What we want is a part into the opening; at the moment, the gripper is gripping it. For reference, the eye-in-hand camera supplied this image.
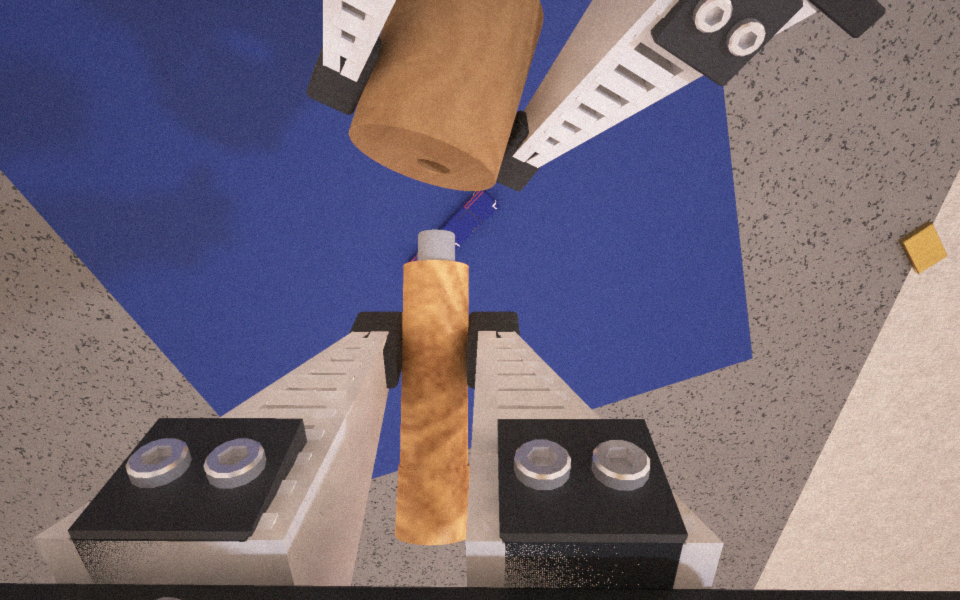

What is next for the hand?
Tilt the part's tail end 16° left and 4° farther from the camera, pivoting on its tip. Move the part 4.7 mm left and 10.6 mm farther from the camera. Then slide it straight in.
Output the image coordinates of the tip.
(436, 234)
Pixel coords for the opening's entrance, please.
(433, 167)
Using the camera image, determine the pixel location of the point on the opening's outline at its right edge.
(449, 173)
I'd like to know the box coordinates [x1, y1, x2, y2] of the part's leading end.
[418, 229, 454, 238]
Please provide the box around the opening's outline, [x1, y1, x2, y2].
[416, 159, 449, 174]
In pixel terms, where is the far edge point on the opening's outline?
(431, 172)
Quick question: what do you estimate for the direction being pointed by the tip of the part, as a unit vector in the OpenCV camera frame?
[0.00, -0.99, 0.12]
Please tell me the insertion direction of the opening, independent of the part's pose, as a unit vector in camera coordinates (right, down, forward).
[0.28, -0.96, 0.09]
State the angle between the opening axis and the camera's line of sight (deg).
73
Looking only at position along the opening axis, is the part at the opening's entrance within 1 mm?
no
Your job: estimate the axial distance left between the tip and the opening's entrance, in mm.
15.7
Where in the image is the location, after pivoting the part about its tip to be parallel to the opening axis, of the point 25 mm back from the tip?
(399, 356)
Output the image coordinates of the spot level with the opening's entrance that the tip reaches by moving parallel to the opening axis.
(459, 159)
